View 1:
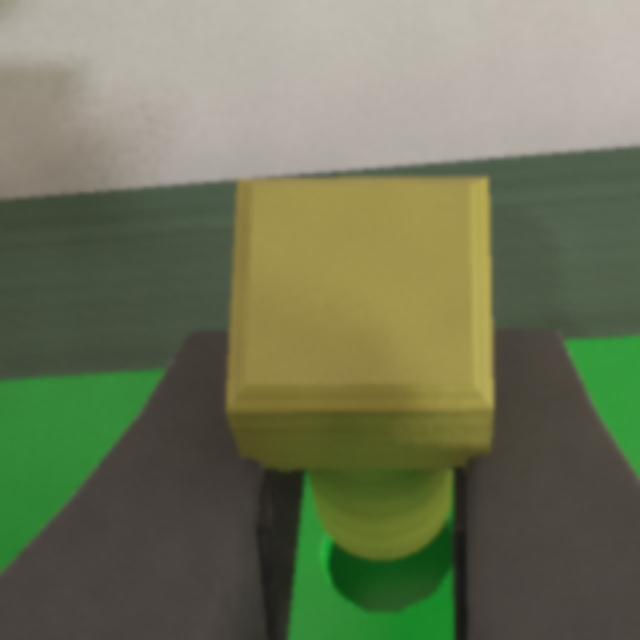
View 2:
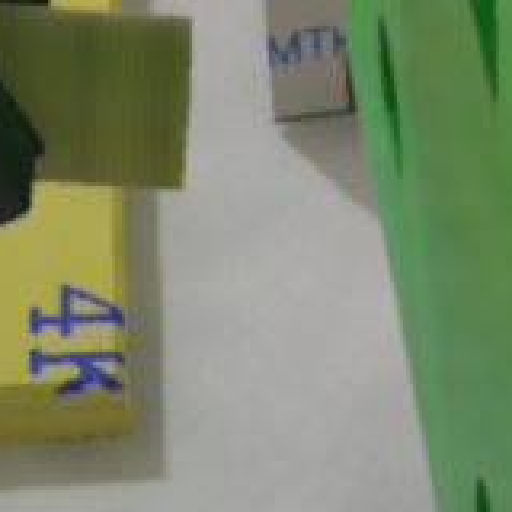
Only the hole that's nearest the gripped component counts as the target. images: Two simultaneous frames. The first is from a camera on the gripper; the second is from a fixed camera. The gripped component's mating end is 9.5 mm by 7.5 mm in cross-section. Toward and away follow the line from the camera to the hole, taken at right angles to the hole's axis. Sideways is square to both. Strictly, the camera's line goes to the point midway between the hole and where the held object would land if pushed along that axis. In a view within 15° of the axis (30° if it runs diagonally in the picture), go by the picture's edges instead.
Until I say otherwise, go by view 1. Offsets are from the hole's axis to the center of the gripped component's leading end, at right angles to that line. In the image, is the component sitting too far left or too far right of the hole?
Right
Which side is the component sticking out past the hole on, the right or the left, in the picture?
right
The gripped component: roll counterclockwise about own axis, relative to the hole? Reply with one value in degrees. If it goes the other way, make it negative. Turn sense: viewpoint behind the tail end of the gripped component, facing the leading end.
0
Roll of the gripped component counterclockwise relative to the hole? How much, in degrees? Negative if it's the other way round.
0
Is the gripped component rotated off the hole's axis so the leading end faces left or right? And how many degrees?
left, 5°
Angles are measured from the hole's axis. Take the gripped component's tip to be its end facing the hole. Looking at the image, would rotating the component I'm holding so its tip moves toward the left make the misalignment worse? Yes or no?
Yes
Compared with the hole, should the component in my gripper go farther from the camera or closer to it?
It should go farther from the camera.
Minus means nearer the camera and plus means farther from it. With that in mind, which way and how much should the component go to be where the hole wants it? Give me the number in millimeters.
+0.9 mm
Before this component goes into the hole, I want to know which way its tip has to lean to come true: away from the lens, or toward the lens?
Toward the lens
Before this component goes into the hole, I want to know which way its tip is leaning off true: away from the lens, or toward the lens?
Away from the lens
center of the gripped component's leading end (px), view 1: (382, 493)
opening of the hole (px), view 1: (388, 548)
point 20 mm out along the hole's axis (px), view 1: (336, 429)
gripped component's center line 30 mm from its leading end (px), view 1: (363, 307)
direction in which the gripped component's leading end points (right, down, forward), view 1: [0.00, 0.40, 0.92]
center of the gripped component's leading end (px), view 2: (187, 105)
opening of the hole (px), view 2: (390, 107)
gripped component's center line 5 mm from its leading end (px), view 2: (93, 99)
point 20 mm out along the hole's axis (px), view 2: (16, 145)
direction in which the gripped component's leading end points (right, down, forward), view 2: [0.99, 0.05, 0.11]
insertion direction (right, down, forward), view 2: [0.98, -0.12, 0.13]
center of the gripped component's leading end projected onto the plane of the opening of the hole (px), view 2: (386, 85)
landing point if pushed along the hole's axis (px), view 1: (406, 552)
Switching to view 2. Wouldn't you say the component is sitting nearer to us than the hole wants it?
No
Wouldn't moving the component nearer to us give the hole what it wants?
Yes
